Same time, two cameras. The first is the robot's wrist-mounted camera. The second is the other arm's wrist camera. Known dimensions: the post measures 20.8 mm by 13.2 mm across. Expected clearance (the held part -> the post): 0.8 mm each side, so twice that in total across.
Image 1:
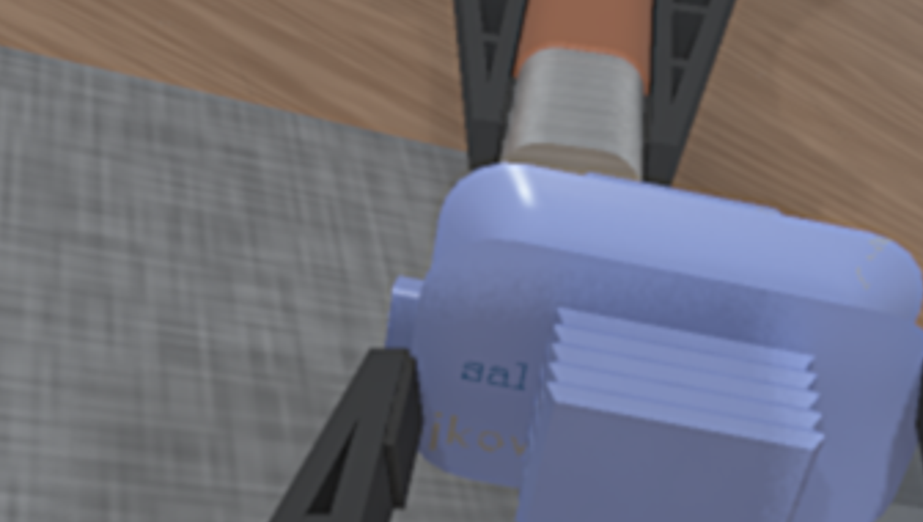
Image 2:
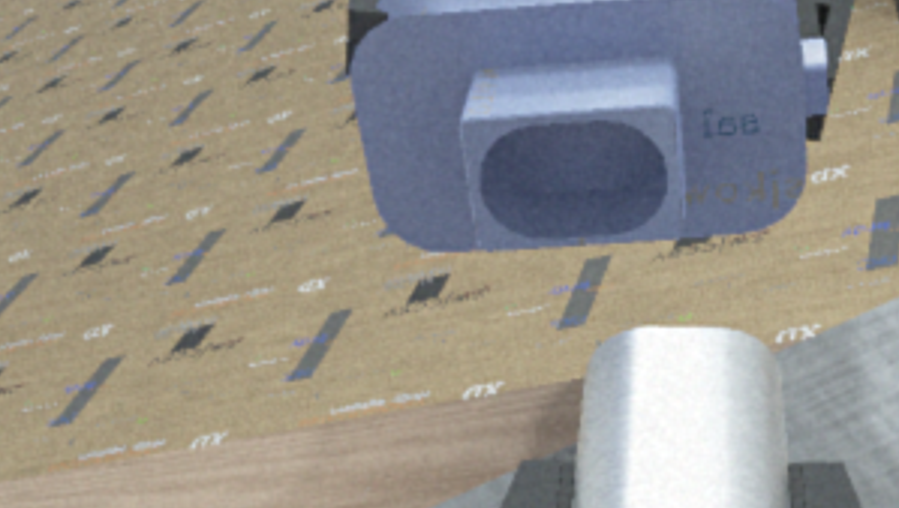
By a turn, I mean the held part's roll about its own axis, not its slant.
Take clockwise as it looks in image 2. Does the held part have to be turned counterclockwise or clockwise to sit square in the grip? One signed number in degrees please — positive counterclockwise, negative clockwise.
-13
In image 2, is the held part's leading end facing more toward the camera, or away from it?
Toward
